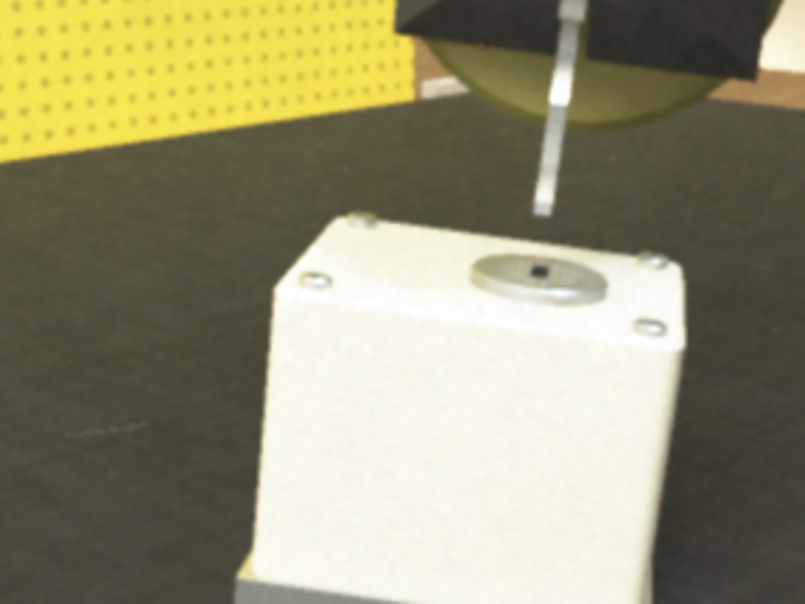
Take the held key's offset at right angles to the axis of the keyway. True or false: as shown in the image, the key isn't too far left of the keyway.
False
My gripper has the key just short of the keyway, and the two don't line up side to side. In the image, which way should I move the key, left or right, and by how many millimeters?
Right, 0.8 mm
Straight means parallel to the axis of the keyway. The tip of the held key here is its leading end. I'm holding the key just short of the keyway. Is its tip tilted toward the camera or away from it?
Away from the camera.
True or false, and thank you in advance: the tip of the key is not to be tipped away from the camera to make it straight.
True
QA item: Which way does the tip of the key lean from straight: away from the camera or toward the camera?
The tip leans 9° away from the camera.
